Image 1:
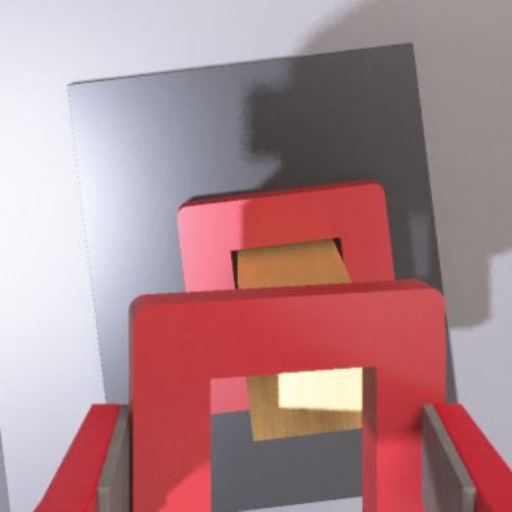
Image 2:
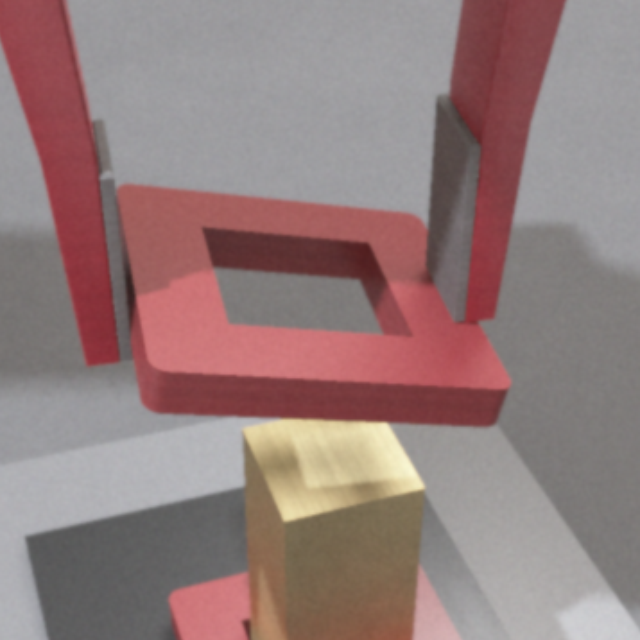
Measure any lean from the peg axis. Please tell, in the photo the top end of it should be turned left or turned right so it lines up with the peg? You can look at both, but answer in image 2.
left
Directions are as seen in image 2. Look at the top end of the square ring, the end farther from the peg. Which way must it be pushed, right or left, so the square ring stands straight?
Left
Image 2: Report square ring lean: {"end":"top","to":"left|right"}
{"end":"top","to":"right"}
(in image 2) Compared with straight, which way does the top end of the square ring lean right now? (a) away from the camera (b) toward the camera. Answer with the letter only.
a
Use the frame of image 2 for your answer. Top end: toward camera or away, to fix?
toward
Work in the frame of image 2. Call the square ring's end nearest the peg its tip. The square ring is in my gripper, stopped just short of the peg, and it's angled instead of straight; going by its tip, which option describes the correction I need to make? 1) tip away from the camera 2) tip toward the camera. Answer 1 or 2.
1
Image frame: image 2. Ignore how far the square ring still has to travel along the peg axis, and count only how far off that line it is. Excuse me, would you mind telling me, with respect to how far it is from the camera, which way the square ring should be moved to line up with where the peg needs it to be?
Farther from the camera
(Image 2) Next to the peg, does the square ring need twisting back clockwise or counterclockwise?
counterclockwise
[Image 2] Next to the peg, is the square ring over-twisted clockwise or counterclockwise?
clockwise
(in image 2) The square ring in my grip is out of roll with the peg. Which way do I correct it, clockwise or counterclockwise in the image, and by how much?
Counterclockwise, by 7.0°.
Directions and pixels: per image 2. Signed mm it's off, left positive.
5.5 mm
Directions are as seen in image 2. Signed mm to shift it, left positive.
-5.5 mm
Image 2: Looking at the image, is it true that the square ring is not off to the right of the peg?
Yes
